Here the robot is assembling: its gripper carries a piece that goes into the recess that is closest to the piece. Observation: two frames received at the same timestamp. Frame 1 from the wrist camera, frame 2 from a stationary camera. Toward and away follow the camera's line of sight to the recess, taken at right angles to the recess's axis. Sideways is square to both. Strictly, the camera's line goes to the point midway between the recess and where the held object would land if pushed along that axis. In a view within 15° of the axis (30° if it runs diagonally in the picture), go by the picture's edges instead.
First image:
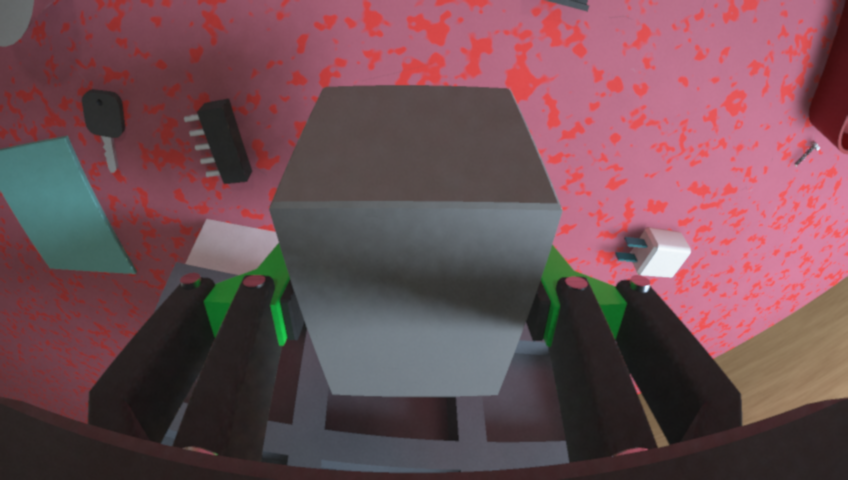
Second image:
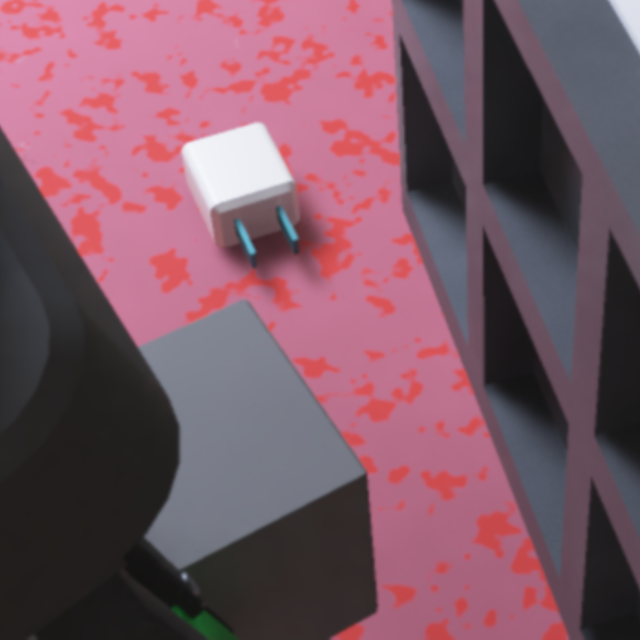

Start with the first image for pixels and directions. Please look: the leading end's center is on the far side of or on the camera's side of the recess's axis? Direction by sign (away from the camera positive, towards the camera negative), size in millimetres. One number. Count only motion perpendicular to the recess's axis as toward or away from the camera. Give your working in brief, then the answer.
The first image: leading end at (415, 329), recess at (394, 377)
The second image: leading end at (314, 455), recess at (521, 402)
Let g be the gap along the axis, d the offset away from the first image's camera, and s the offset to the right in the first image
s ≈ -1.0 mm
In the first image it looks 16.9 mm out along the axis: 0.48 g + 0.87 d + 0.01 s = 16.9
In the second image it looks 42.3 mm out along the axis: 0.98 g + 0.2 d + 0.05 s = 42.3
Solving: g = 44.2 mm, d = -5.0 mm
Answer: -5.0
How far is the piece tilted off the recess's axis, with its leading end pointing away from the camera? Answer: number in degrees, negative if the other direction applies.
5
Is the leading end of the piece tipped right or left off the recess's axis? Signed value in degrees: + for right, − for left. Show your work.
Leading end at (415, 329)
50 mm back along its center line: (415, 210)
If it were straight, that would be at (469, 216)
The difference has a component of 50.0 px left
At about 4.21 px/mm, that's 50.0 / 4.21 = 11.9 mm
Its tail end leans asin(11.9 / 50) = 14° that way, so its leading end points right
Answer: 14
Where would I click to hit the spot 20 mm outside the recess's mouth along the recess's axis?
(406, 354)
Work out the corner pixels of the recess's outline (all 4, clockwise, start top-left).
(337, 315), (451, 332), (459, 441), (324, 429)
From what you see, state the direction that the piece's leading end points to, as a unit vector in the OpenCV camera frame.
[-0.02, 0.72, 0.70]
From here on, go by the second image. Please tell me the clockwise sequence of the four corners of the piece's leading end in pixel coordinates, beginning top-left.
(249, 302), (367, 470), (378, 605), (270, 442)
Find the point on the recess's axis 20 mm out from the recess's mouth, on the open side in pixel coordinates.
(429, 426)
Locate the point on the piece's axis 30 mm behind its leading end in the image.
(175, 525)
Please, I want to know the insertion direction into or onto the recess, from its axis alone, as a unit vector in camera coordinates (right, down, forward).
[0.95, -0.21, 0.25]
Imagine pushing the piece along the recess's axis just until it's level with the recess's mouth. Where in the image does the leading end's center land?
(526, 400)
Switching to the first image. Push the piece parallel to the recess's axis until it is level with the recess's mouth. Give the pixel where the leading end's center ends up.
(387, 386)
